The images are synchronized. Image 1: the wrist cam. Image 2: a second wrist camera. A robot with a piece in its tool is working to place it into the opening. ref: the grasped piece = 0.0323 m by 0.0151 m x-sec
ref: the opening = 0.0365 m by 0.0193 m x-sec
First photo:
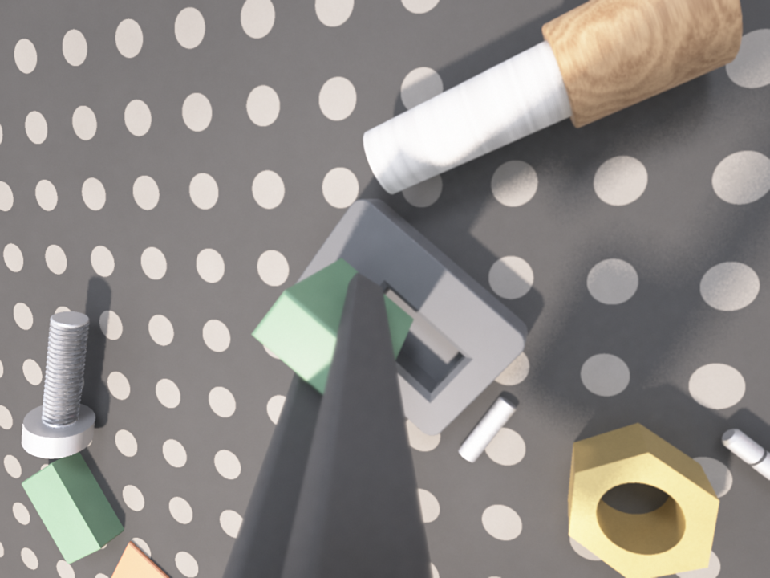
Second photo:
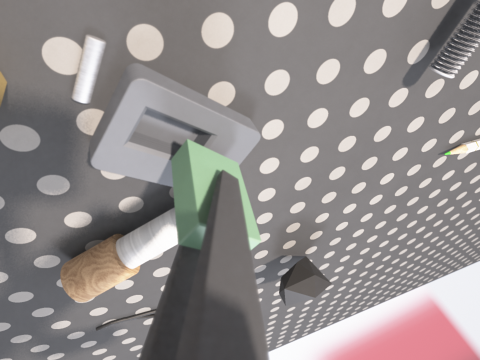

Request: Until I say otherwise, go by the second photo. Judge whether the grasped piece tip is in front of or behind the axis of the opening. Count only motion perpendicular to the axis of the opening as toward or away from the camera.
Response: Behind
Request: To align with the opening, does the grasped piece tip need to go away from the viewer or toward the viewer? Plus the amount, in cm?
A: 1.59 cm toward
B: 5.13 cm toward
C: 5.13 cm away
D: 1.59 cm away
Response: A
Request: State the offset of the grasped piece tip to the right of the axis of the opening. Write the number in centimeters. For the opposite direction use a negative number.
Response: 1.15
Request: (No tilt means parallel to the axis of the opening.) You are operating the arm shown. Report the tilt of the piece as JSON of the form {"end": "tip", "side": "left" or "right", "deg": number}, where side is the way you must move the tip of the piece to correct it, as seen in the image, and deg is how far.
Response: {"end": "tip", "side": "left", "deg": 9}
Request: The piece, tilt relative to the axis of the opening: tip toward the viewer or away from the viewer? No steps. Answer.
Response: Away
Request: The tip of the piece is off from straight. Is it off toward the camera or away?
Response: away
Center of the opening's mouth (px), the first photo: (407, 342)
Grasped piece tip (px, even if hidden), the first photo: (364, 304)
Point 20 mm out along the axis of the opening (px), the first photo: (388, 360)
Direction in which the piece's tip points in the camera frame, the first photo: [0.20, -0.22, 0.96]
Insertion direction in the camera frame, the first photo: [0.35, -0.19, 0.92]
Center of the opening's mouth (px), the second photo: (173, 140)
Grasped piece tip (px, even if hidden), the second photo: (205, 160)
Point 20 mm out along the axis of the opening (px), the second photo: (182, 167)
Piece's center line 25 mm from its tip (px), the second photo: (212, 195)
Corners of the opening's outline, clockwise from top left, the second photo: (147, 111), (212, 137), (193, 163), (128, 144)
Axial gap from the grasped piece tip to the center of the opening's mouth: 0.50 cm
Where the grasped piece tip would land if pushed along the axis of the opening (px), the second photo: (202, 154)
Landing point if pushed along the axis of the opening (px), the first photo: (369, 301)
